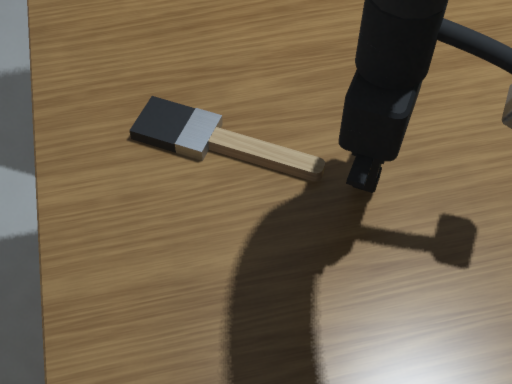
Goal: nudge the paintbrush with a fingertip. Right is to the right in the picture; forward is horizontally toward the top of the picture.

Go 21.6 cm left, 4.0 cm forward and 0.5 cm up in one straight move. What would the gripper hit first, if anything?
The paintbrush
